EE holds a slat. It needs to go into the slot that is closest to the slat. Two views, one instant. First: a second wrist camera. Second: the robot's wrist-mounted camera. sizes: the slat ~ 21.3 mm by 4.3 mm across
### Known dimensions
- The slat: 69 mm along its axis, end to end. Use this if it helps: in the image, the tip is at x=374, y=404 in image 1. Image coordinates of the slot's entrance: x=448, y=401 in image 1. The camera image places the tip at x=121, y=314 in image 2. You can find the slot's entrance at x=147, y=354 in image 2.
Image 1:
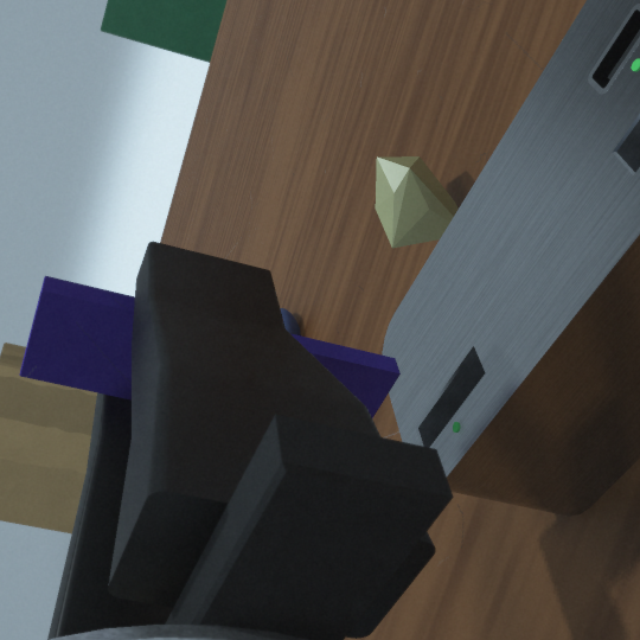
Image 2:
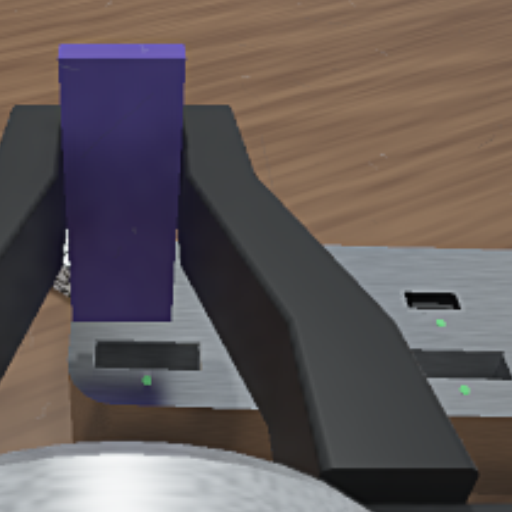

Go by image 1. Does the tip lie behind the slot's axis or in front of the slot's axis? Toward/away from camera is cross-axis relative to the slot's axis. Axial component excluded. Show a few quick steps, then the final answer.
Image 1: tip at x=374, y=404, slot at x=448, y=401
Image 2: tip at x=121, y=314, slot at x=147, y=354
Let g be the gap along the axis, d the offset away from image 1's camera, and s the offset downward in image 1
s ≈ 3.6 mm
In image 1 it looks 13.3 mm out along the axis: 0.87 g + 0.5 d - 0.01 s = 13.3
In image 2 it looks -5.8 mm across the axis (right is positive): -0.69 d - 0.72 s = -5.8
Solving: g = 12.7 mm, d = 4.6 mm
Answer: behind
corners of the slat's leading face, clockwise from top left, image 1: x=395, y=358, x=401, y=374, x=354, y=447, x=351, y=431
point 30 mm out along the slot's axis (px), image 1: x=305, y=369
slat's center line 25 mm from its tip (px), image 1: x=255, y=377
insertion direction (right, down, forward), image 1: [0.96, 0.24, 0.16]
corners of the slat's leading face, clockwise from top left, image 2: x=73, y=306, x=170, y=306, x=171, y=322, x=72, y=322
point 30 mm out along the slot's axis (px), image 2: x=149, y=263
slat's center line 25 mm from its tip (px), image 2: x=121, y=233
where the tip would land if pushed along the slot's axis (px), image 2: x=121, y=350
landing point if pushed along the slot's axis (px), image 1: x=433, y=417
